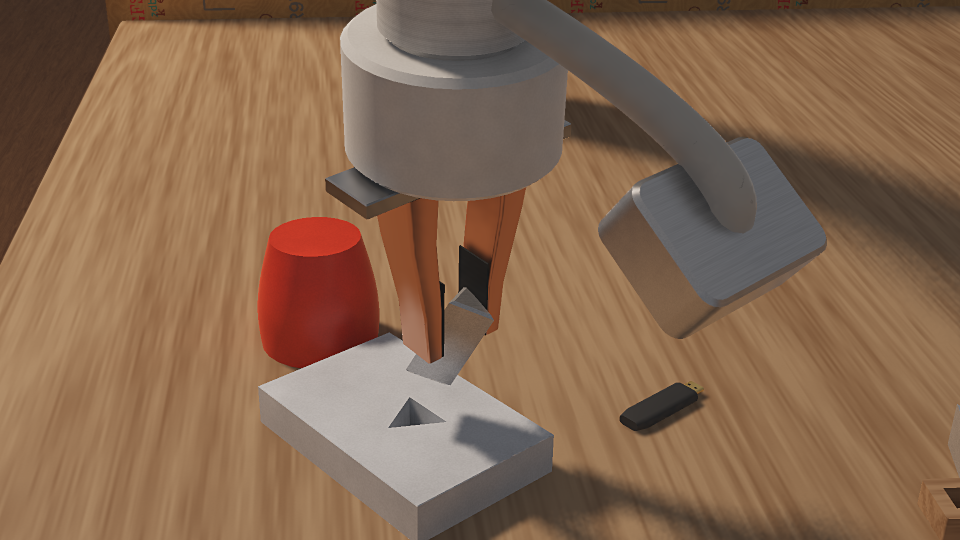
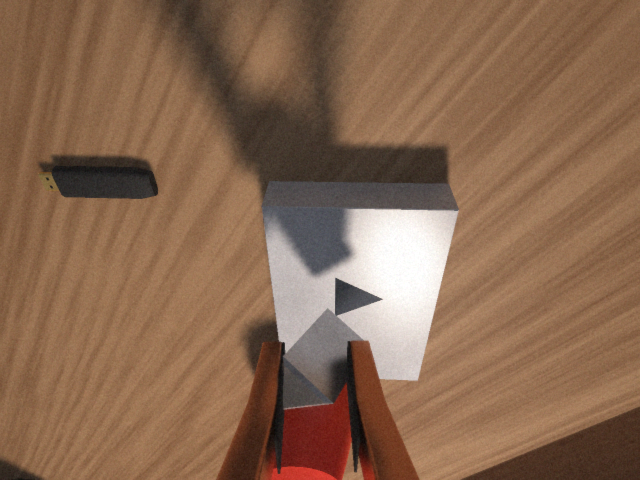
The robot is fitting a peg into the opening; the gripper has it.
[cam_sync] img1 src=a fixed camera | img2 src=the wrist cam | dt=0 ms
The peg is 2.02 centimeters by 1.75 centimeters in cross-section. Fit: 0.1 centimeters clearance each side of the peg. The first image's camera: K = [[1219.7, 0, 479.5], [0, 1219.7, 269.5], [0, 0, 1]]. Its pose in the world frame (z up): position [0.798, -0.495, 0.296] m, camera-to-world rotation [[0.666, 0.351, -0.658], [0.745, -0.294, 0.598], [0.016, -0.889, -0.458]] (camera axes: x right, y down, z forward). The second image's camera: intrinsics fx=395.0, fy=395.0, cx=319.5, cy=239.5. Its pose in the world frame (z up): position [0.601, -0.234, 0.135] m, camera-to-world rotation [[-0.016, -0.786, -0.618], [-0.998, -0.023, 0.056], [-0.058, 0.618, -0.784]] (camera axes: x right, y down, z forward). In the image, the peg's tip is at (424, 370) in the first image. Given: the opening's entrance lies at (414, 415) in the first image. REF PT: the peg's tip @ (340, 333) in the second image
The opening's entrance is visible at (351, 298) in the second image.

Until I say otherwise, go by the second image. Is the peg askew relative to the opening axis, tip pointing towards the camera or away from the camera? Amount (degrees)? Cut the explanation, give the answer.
21° away
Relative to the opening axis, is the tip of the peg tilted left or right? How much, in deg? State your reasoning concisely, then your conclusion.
Tip at (340, 333)
30 mm back along its center line: (306, 379)
If it were straight, that would be at (338, 408)
The difference has a component of 32.1 px left
At about 3.13 px/mm, that's 32.1 / 3.13 = 10.3 mm
Its tail end leans asin(10.3 / 30) = 20° that way, so its tip points right
Final answer: 20° right
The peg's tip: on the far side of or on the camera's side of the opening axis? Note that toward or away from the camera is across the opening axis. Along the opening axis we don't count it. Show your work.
The second image: tip at (340, 333), opening at (351, 298)
The first image: tip at (424, 370), opening at (414, 415)
Let g be the gap along the axis, d the offset away from the second image's camera, and s the offset to the right in the second image
s ≈ -4.1 mm
In the second image it looks 13.5 mm out along the axis: 0.73 g + 0.69 d + 0.01 s = 13.5
In the first image it looks 4.2 mm across the axis (right is positive): -0.64 d - 0.77 s = 4.2
Solving: g = 20.1 mm, d = -1.6 mm
Final answer: camera's side
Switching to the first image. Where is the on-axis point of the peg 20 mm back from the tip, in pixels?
(449, 333)
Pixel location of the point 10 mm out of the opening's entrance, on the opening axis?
(414, 394)
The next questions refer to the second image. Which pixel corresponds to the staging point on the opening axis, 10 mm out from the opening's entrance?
(351, 316)
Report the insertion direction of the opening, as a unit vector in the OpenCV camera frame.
[0.06, -0.62, 0.78]
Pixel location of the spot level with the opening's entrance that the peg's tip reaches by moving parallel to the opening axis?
(341, 295)
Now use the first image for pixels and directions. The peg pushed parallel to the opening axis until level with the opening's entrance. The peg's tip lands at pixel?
(425, 413)
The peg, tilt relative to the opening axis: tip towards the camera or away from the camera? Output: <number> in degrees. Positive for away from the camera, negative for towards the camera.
3
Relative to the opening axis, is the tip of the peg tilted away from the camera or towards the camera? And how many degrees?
3° away
